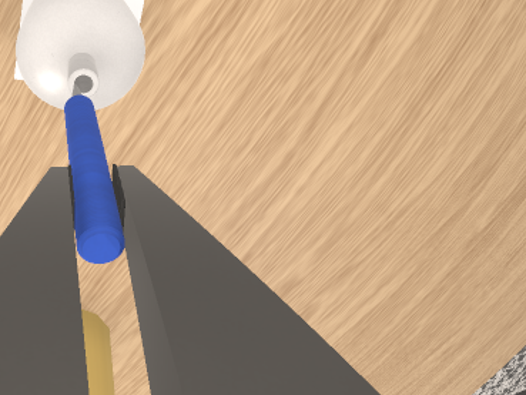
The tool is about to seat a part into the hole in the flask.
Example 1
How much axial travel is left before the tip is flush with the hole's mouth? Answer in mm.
1 mm

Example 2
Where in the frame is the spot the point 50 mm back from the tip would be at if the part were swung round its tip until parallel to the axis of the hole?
(78, 156)

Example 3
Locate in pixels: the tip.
(75, 85)

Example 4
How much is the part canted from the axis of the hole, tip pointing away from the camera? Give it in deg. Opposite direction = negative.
0

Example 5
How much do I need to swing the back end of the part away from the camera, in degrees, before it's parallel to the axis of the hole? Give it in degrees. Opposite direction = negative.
0

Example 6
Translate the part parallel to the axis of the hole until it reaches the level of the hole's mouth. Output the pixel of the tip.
(75, 84)

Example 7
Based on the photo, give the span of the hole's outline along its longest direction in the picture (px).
19 px

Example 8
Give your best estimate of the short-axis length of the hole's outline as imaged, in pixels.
18 px

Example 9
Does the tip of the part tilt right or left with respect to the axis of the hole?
Left

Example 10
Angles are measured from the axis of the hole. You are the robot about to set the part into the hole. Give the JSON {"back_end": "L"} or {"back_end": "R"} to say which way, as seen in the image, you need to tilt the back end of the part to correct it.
{"back_end": "L"}

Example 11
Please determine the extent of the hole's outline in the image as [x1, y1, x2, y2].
[73, 74, 93, 93]

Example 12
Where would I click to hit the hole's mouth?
(83, 84)
